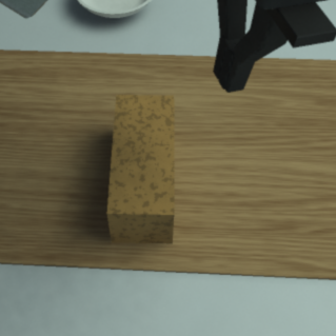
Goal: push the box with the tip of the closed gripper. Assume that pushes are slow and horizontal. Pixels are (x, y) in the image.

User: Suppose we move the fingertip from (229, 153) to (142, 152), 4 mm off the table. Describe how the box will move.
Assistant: It slides, and turns counterclockwise by about 30° (seen from above).
